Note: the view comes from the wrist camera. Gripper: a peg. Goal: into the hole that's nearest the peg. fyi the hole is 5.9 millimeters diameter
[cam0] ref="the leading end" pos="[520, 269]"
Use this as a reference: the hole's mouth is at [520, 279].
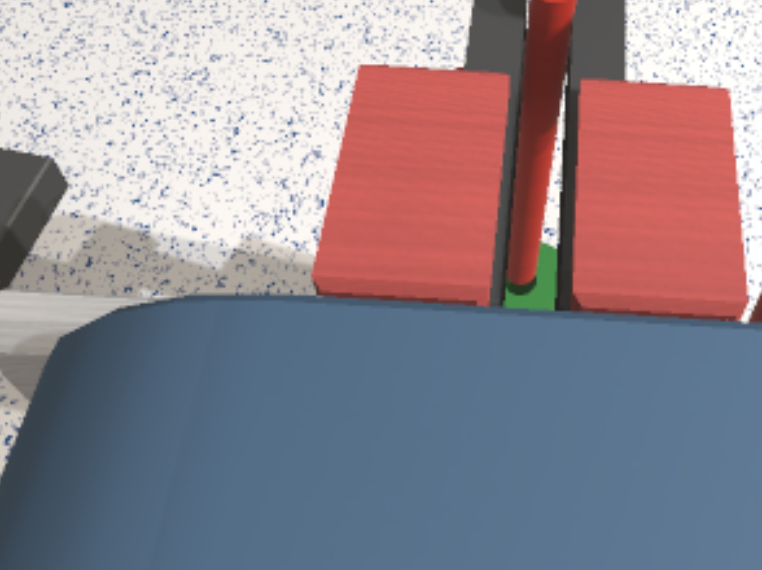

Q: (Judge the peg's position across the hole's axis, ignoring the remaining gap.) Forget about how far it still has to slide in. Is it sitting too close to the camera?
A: Yes
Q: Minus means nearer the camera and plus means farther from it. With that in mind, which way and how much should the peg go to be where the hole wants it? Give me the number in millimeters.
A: +1 mm
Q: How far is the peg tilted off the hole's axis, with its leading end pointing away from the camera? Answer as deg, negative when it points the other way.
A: 0
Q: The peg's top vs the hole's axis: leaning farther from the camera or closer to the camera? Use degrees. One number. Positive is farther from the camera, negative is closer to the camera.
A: 0
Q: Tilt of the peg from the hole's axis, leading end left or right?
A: left
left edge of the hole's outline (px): [503, 279]
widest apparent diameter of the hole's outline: 33 px
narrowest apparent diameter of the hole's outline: 31 px
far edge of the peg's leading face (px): [520, 254]
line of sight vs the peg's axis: 26 degrees
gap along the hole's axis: 7 mm
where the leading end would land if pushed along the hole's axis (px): [519, 286]
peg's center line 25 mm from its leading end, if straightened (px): [523, 195]
